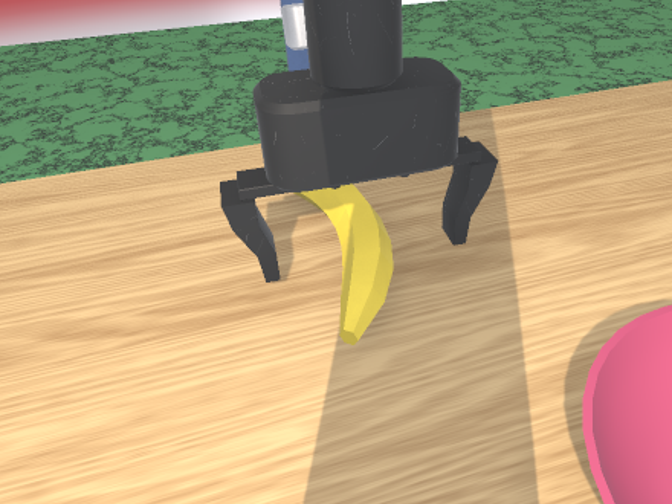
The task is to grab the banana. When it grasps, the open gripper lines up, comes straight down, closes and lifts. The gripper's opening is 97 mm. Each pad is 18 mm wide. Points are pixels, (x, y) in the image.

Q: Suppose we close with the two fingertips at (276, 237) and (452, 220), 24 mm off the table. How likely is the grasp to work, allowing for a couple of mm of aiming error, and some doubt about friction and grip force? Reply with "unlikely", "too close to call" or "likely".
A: unlikely
